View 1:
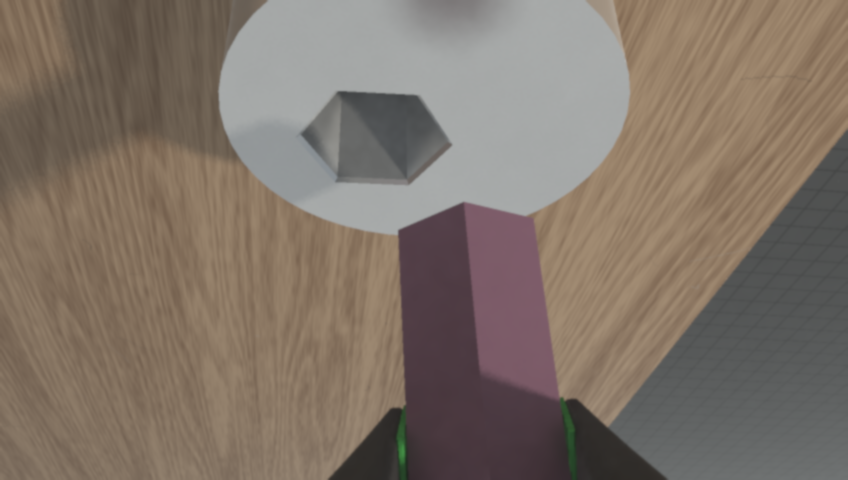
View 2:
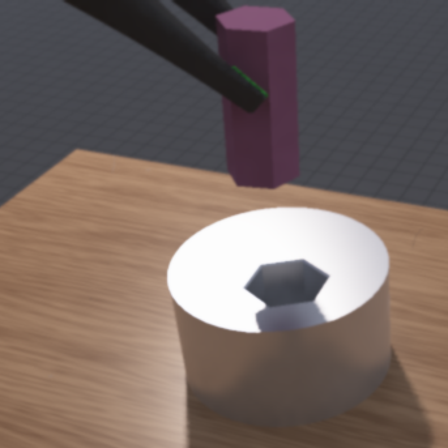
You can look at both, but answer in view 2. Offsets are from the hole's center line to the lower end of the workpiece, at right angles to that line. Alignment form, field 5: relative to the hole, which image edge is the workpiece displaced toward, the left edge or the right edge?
Left edge
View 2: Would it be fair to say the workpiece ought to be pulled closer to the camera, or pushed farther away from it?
pulled
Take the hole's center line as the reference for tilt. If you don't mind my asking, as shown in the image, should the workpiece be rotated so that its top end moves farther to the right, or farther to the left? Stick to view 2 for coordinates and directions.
Its top end should move 2.9° farther to the left.
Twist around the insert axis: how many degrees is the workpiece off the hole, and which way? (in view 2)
20.1°, clockwise
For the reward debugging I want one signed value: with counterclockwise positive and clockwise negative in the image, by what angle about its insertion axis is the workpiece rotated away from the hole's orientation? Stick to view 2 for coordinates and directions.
-20.1°
